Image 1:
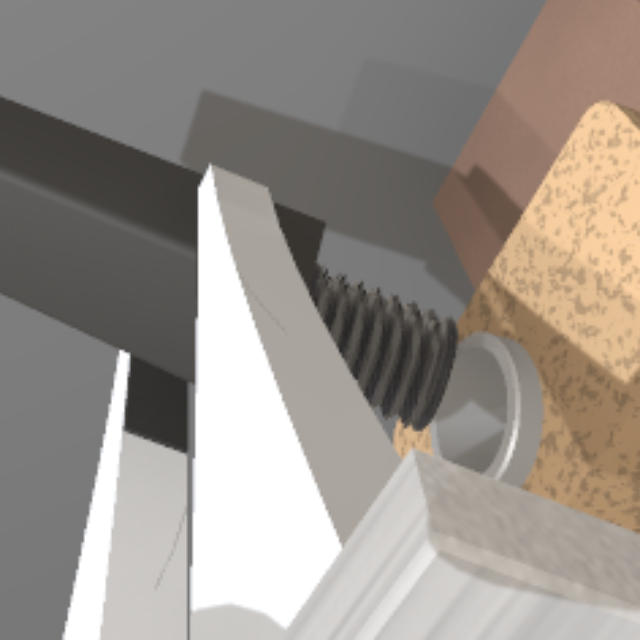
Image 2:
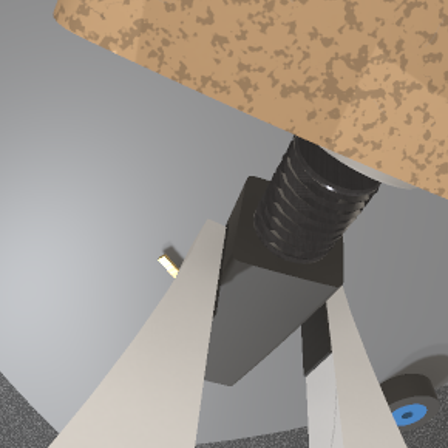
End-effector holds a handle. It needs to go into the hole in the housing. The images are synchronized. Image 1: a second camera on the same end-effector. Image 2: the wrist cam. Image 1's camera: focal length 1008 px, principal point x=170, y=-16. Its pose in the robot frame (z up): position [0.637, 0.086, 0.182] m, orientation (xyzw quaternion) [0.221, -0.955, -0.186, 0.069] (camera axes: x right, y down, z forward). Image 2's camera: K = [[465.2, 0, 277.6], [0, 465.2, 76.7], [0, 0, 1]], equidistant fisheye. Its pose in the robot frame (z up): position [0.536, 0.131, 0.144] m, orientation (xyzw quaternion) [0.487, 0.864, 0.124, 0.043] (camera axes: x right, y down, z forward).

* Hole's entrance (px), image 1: x=470, y=411
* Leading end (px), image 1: x=437, y=375
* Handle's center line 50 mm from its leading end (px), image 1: x=98, y=231
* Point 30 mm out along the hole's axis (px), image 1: x=260, y=354
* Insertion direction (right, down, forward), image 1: [0.93, 0.32, 0.18]
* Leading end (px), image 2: x=341, y=153
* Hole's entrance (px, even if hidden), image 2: x=360, y=149
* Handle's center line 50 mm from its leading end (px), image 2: x=244, y=299
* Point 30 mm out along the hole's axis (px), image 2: x=269, y=296
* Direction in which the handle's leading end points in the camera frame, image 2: [0.35, -0.77, -0.53]
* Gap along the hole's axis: 3.3 mm
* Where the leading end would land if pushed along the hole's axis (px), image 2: x=352, y=135
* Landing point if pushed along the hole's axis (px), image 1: x=459, y=381

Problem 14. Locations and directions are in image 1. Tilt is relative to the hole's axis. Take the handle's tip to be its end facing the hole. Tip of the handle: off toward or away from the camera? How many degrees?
Toward, 19°

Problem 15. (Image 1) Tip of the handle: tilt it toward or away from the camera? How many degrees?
Away, 19°

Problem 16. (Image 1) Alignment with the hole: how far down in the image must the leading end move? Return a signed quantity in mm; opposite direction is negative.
3.3

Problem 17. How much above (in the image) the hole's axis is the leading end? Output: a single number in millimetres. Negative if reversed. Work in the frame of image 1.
3.3

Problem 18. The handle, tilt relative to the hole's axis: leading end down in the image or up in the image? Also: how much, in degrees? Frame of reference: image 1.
Down, 8°

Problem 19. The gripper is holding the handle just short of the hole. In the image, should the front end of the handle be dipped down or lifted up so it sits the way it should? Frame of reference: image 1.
up

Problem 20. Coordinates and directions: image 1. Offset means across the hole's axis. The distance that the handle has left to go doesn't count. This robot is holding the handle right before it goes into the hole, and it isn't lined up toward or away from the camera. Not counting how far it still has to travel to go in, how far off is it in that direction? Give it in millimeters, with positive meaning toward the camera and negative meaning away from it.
-3.6 mm
